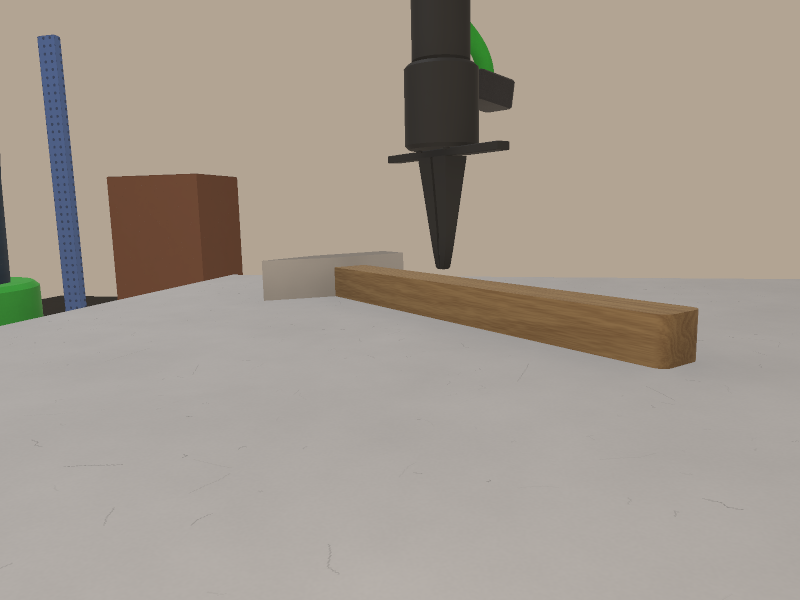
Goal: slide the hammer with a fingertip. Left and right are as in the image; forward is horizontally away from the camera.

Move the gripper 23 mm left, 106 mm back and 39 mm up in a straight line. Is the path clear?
Yes
